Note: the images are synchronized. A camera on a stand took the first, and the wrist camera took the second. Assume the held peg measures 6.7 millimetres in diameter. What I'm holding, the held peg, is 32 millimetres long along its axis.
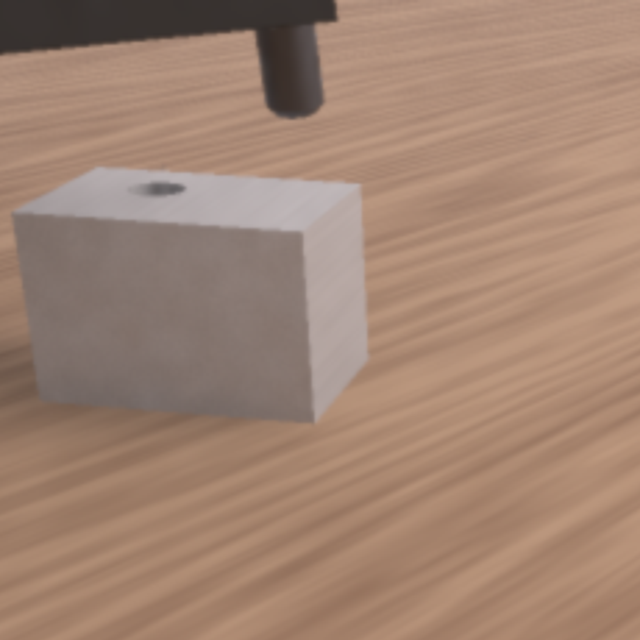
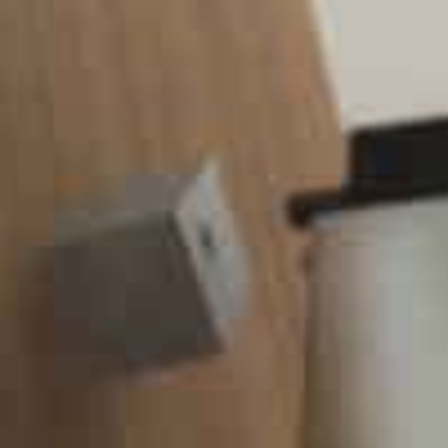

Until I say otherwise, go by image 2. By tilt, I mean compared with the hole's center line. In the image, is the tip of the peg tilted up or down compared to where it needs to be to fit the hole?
up

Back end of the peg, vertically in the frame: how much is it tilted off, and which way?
8°, down

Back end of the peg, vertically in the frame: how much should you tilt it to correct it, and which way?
8°, up

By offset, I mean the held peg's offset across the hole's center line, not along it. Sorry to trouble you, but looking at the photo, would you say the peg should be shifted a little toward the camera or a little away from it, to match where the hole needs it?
toward

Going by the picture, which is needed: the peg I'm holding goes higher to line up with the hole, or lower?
lower
